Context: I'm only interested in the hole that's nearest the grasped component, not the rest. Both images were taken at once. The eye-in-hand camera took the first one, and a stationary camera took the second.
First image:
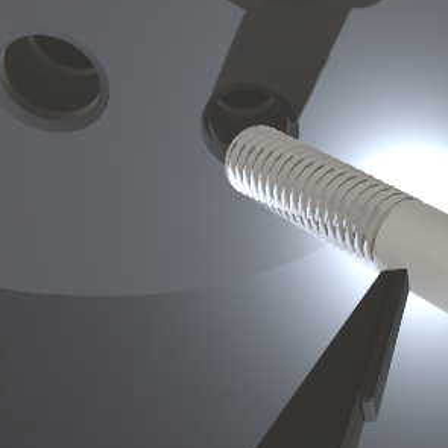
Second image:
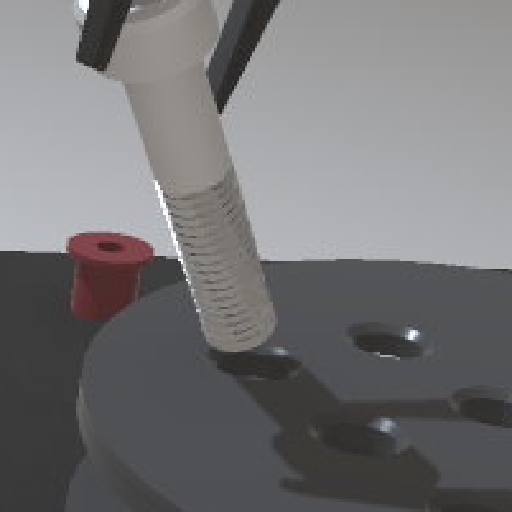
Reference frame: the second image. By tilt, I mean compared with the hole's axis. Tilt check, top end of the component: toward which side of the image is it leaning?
Left
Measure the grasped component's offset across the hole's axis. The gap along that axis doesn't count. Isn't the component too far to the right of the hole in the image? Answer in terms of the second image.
No
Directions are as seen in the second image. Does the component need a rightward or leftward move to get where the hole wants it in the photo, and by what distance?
Rightward, 3.8 mm
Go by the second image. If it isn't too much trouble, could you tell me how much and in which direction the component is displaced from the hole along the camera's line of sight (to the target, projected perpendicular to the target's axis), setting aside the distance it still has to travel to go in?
2.5 mm away from the camera
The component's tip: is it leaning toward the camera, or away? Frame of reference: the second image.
away
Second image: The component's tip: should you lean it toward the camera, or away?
toward
